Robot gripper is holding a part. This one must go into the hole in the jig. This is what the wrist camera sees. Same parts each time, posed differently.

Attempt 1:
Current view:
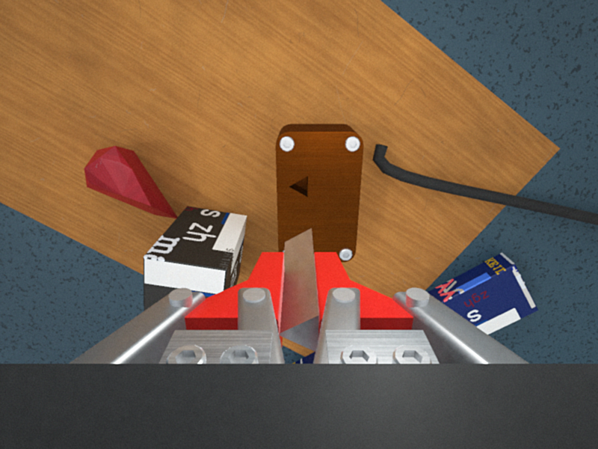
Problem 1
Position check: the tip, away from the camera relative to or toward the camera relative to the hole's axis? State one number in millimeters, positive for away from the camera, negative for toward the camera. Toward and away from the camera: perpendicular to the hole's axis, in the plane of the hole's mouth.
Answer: 0.0
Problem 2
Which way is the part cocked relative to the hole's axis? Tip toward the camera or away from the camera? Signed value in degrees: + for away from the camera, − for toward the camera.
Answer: 0
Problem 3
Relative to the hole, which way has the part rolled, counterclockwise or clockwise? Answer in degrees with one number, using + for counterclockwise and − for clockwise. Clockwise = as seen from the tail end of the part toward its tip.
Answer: 0
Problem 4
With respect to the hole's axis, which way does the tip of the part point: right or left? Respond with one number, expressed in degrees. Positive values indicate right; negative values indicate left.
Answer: 0
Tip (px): (302, 241)

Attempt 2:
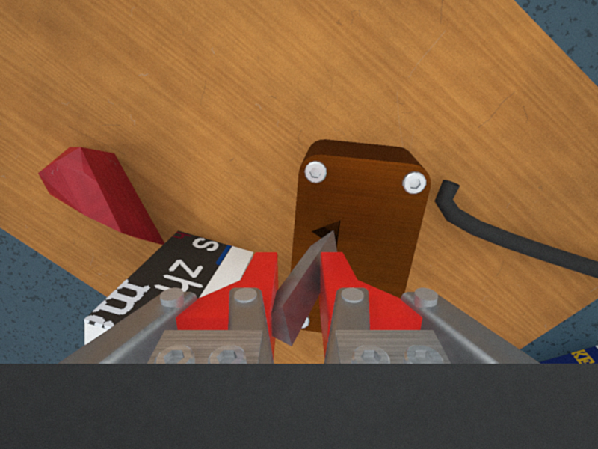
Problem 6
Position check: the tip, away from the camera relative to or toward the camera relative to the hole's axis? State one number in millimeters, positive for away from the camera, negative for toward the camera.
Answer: 1.6
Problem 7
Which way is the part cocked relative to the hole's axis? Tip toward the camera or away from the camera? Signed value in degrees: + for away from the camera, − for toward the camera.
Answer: 2
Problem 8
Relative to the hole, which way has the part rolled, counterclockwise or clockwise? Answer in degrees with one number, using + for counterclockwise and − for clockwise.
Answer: 16
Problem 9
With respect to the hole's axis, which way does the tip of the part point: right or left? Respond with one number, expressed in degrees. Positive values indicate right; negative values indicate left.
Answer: 13
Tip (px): (327, 245)

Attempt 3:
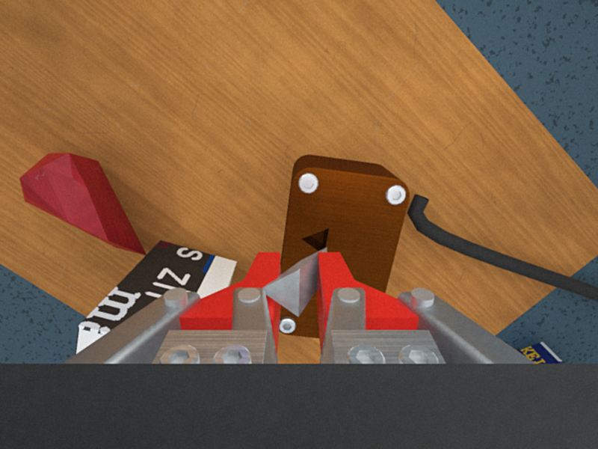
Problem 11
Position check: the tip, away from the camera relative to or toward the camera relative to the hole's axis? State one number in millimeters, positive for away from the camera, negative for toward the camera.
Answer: 2.0
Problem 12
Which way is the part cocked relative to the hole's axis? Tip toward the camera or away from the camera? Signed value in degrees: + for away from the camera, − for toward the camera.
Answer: 19
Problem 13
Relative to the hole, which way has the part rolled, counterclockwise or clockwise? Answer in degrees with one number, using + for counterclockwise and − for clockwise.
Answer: 8
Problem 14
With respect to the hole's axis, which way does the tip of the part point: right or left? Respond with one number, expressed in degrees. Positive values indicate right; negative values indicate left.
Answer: 10
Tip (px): (317, 261)

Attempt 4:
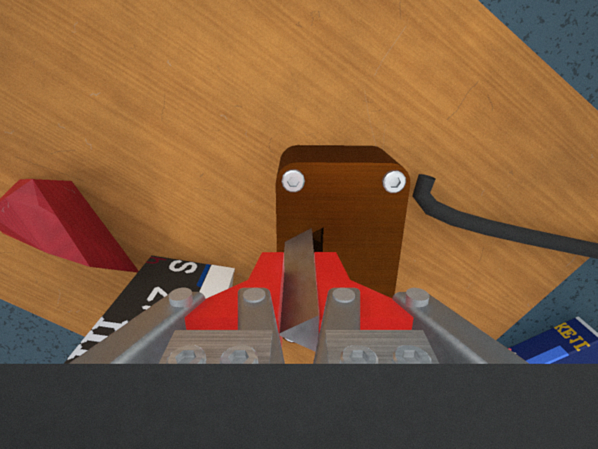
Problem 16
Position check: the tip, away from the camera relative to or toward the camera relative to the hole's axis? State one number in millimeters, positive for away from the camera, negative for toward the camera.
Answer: -0.4
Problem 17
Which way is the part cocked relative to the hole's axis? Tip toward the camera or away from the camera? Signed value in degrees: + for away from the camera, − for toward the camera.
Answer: 0
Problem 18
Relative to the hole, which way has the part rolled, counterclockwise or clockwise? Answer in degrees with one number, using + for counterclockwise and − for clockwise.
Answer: 1
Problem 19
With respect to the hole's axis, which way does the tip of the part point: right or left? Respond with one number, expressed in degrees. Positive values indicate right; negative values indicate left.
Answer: 0
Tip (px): (302, 241)

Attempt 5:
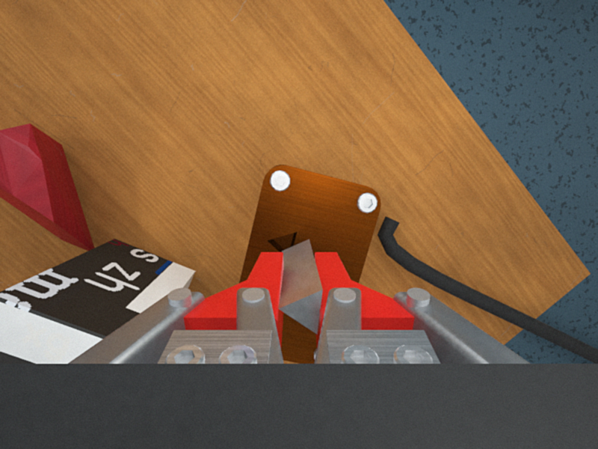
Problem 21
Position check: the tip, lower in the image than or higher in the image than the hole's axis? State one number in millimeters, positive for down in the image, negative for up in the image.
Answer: 1.6
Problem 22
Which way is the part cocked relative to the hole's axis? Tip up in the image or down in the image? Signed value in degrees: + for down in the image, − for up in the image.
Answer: -1
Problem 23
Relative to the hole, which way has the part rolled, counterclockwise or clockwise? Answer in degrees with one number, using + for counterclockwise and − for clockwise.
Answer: 8
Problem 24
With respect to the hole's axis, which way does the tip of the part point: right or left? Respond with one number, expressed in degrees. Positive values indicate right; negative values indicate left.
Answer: 1
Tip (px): (298, 252)
